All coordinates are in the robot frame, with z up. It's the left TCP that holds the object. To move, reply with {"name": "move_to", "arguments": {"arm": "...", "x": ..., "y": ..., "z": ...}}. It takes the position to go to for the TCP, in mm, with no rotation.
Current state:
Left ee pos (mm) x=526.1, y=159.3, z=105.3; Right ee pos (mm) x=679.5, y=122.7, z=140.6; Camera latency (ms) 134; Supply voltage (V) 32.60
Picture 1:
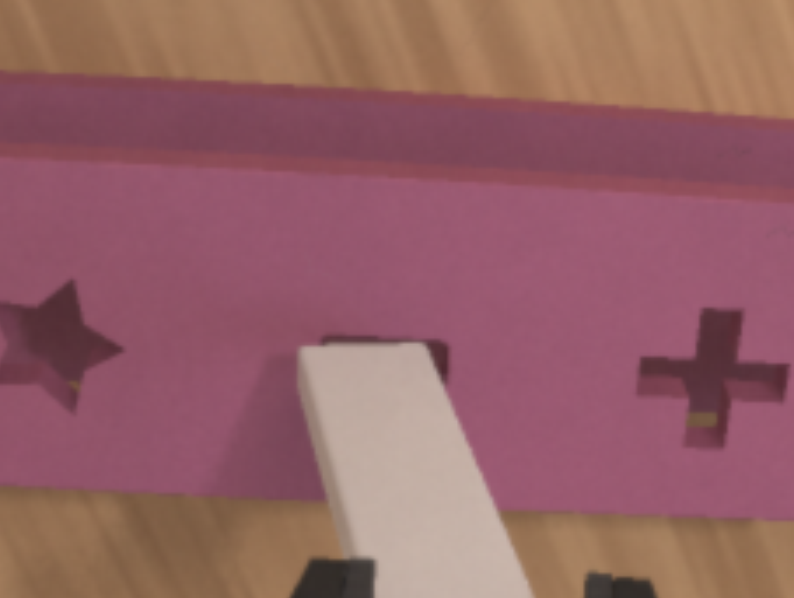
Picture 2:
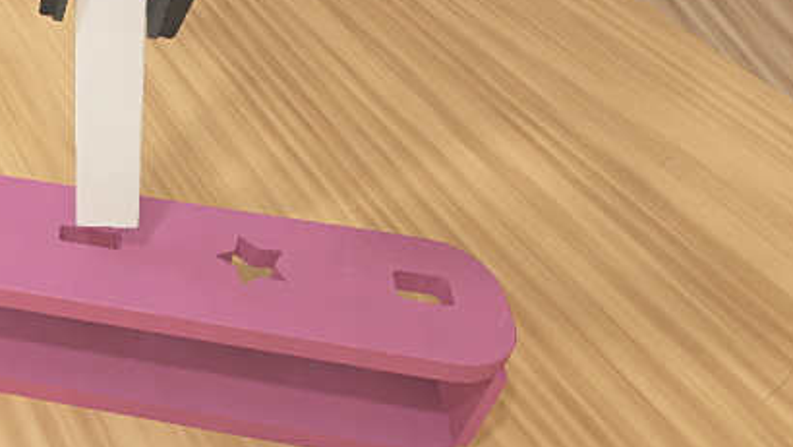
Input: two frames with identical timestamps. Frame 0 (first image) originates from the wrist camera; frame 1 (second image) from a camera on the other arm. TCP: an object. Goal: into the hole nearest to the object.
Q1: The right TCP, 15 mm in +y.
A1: {"name": "move_to", "arguments": {"arm": "right", "x": 679.5, "y": 137.7, "z": 140.6}}
